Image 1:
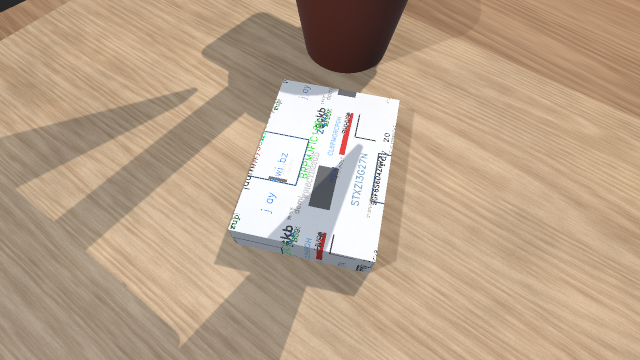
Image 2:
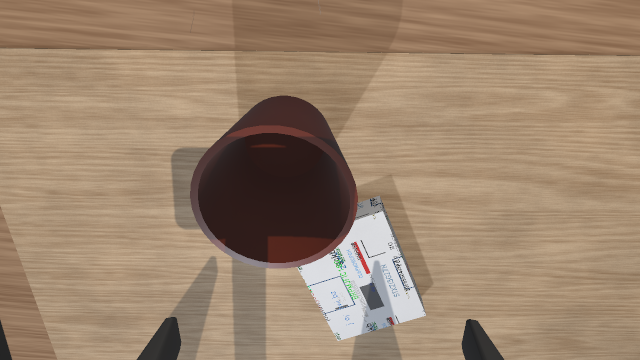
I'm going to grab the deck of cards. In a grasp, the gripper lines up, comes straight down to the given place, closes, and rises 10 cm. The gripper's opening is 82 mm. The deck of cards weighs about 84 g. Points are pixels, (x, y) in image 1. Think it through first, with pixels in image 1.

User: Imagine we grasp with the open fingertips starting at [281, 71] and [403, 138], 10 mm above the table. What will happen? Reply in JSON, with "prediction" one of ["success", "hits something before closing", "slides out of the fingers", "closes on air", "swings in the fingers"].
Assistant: Way in: clear.
The fingers overlap it by 8 mm from their tips.
They meet a corner or a slope.
That's too steep for friction to hold.
Answer: {"prediction": "slides out of the fingers"}
